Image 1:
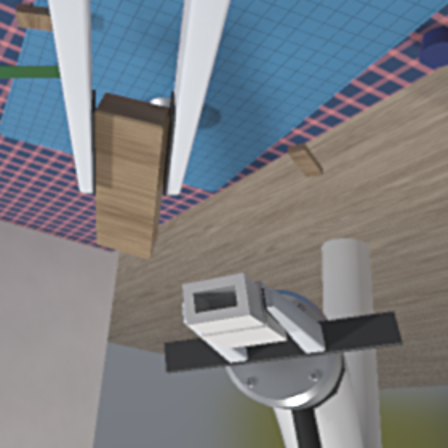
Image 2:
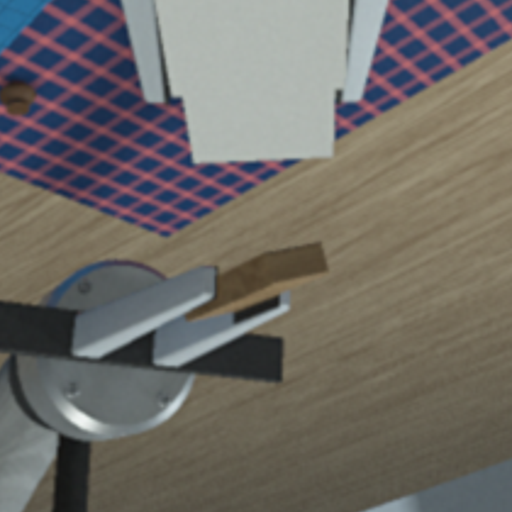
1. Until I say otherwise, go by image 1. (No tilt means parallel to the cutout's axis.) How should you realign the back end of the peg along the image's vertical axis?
Tilt it down
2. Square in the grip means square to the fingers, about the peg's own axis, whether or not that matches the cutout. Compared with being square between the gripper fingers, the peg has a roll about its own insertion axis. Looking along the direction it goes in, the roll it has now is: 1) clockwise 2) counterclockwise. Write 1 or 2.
1
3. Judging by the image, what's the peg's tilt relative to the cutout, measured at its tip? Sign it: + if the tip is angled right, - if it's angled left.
-27°
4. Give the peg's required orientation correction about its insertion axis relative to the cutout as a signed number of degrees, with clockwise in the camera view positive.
-18°
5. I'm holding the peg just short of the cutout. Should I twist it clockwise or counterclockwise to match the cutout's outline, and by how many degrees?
Counterclockwise, 18 degrees.
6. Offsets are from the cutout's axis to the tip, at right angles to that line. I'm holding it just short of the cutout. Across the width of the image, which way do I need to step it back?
To the right.
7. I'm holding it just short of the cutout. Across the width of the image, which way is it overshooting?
To the left.
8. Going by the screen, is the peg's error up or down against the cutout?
The error is up on the screen.
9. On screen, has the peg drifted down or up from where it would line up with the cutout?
Up
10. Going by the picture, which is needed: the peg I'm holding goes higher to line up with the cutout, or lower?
lower
